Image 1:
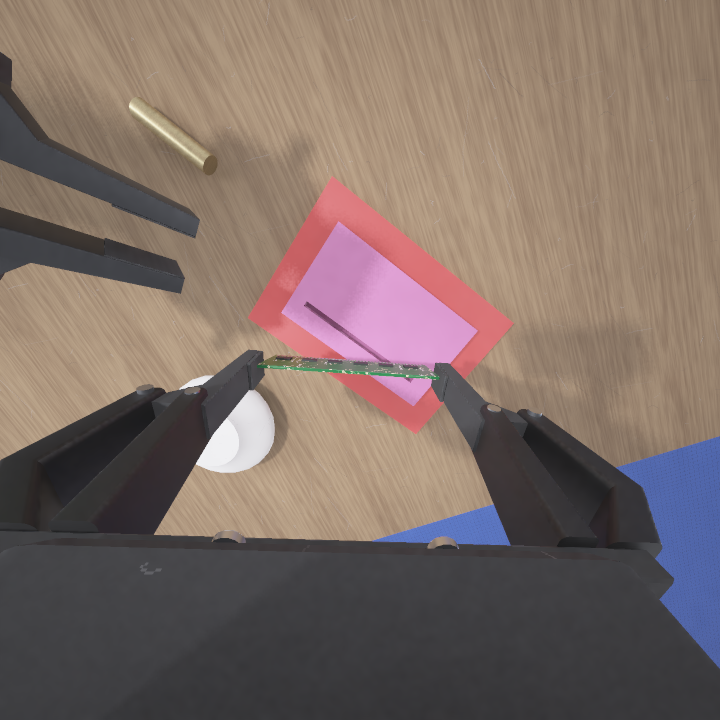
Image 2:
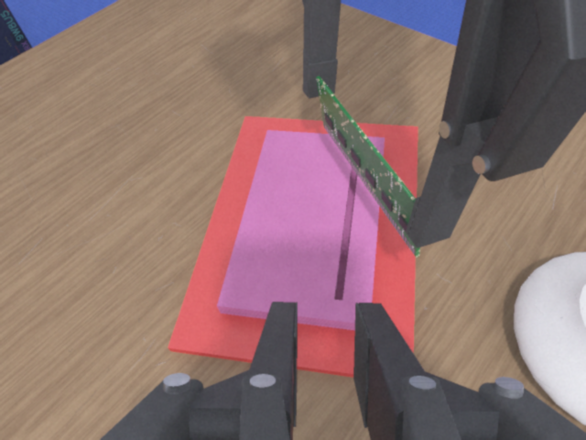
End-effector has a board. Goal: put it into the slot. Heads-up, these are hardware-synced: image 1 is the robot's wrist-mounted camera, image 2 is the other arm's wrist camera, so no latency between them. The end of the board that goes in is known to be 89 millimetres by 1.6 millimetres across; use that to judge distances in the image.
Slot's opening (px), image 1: [360, 343]
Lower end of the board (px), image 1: [351, 361]
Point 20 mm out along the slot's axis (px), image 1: [358, 349]
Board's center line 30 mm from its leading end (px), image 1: [349, 372]
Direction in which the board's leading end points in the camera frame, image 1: [-0.03, -0.20, 0.98]
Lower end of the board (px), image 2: [365, 183]
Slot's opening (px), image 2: [348, 218]
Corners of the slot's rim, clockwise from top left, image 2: [353, 152], [360, 152], [342, 300], [334, 299]
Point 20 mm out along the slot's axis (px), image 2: [349, 192]
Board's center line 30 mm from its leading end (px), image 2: [362, 134]
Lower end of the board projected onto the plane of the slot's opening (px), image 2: [362, 219]
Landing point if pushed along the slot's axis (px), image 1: [354, 351]

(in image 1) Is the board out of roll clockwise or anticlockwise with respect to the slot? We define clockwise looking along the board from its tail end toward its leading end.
Anticlockwise

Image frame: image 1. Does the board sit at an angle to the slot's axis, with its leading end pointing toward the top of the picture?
No

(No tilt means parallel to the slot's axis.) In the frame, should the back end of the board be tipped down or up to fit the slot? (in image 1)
down

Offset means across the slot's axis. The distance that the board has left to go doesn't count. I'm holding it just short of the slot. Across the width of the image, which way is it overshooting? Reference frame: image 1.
To the left.

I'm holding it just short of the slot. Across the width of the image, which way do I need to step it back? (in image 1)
To the right.

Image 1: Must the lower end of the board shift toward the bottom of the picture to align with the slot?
No

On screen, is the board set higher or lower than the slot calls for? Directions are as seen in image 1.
lower

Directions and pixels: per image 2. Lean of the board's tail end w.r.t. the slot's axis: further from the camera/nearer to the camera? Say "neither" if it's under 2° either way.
neither
